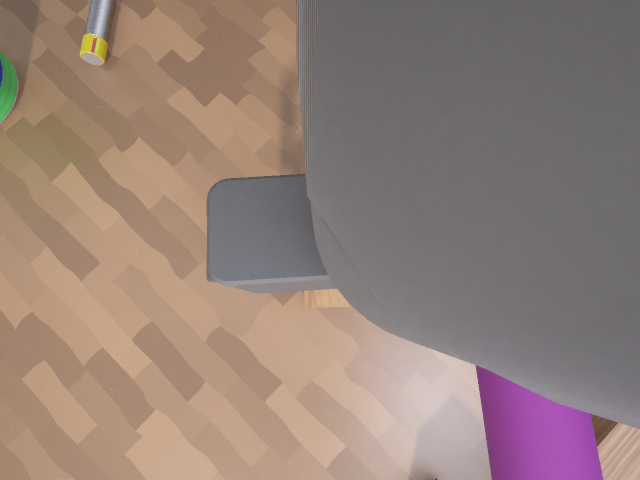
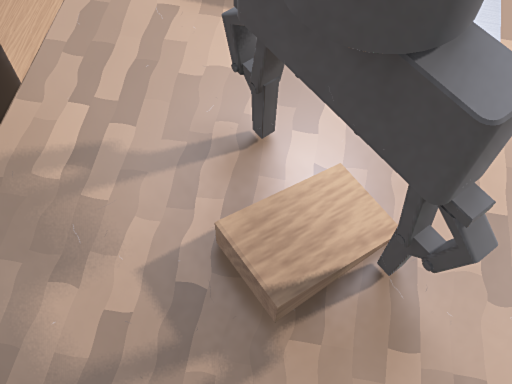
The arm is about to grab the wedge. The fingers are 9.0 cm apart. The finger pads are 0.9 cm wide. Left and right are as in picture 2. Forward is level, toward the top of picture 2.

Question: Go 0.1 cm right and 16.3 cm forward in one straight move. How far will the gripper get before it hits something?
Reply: About 0.7 cm
